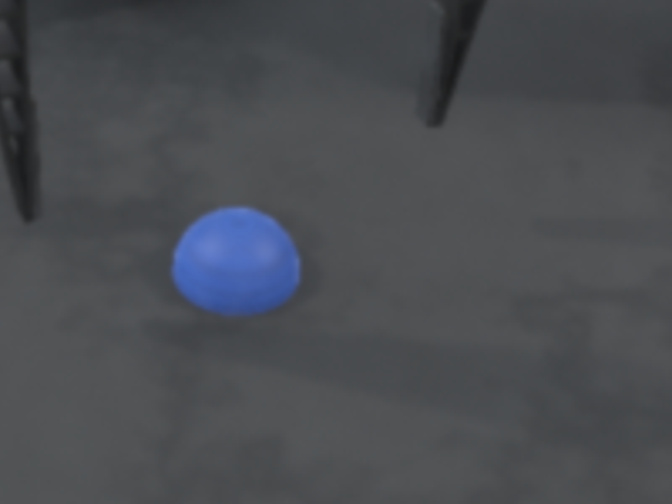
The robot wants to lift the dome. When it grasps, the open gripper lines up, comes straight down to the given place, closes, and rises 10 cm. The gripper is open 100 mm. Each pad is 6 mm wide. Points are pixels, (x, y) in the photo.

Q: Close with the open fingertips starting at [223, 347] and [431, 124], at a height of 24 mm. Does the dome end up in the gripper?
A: No.
